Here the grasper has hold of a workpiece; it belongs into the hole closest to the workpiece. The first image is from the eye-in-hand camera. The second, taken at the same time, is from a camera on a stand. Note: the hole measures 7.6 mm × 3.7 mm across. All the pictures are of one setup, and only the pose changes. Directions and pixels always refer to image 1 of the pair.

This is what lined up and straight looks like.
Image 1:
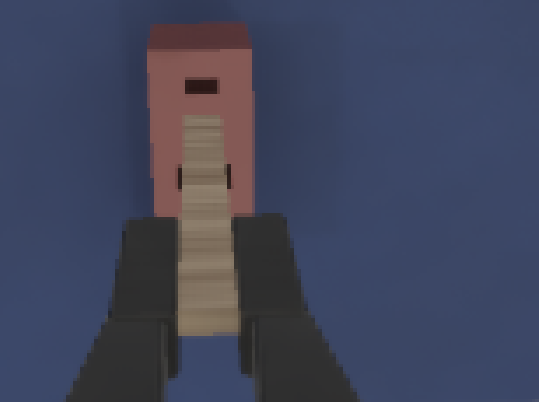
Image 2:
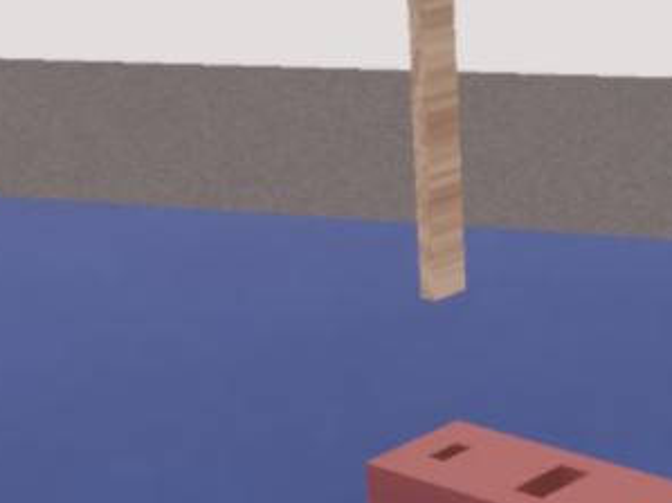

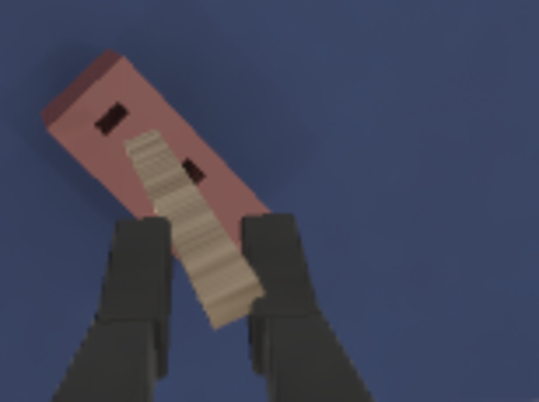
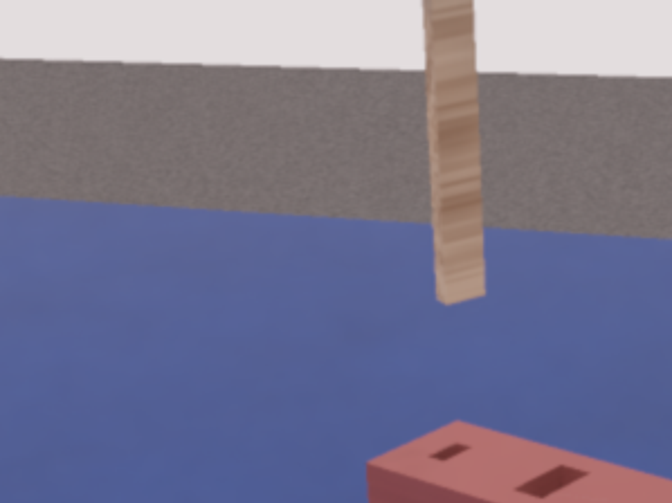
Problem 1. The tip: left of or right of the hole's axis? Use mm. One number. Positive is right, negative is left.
+2.8
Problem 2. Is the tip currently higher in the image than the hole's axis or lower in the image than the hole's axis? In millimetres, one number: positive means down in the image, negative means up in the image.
+1.4
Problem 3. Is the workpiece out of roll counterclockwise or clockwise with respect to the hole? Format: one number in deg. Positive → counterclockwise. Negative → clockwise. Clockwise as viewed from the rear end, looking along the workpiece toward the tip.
-20
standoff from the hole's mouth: 27.9 mm
